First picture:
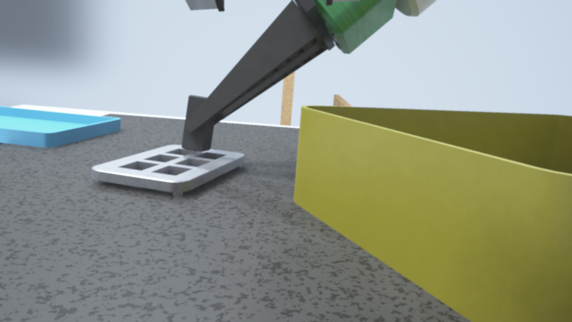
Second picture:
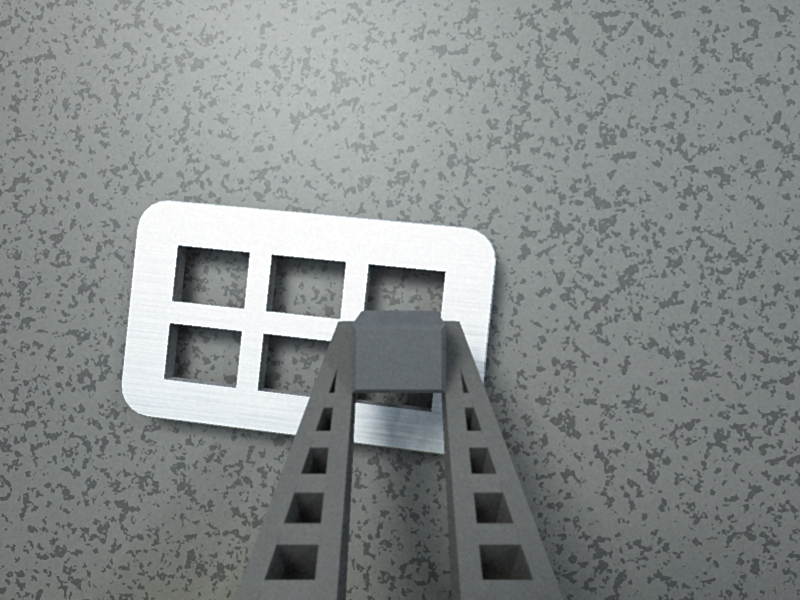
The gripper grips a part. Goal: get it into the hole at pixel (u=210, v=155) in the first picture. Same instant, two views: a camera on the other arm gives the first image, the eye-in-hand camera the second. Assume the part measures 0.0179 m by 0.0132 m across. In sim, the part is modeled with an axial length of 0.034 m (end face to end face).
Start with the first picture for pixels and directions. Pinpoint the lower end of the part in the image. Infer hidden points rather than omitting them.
(196, 149)
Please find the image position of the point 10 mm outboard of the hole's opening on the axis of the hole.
(211, 140)
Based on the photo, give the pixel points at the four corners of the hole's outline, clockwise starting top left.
(193, 156), (206, 152), (227, 154), (215, 159)
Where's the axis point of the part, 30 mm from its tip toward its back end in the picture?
(202, 102)
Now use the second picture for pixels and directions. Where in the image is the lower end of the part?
(398, 337)
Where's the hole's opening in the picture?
(395, 377)
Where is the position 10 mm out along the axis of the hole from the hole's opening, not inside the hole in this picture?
(390, 382)
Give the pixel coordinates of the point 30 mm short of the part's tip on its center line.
(398, 356)
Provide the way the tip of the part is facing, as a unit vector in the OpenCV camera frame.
[0.00, -0.06, 1.00]
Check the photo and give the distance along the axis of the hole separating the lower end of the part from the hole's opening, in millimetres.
2.7 mm
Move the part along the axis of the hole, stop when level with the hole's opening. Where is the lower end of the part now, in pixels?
(399, 336)
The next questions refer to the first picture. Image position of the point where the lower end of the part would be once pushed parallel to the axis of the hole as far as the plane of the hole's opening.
(195, 153)
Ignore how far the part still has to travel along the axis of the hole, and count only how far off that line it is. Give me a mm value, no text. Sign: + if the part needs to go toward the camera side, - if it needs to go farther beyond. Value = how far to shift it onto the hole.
4.3
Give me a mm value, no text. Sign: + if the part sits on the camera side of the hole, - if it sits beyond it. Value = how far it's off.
-4.3
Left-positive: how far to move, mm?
-9.2 mm
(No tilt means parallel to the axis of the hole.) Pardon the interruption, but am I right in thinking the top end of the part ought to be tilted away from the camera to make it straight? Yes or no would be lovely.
No
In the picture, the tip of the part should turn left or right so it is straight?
right
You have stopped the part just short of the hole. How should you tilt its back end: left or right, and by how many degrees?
Left, 6°
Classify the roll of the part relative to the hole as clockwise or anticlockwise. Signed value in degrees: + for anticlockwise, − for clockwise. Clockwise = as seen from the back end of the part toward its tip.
+6
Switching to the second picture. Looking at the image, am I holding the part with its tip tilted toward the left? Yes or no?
Yes
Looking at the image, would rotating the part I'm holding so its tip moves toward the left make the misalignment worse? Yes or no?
Yes
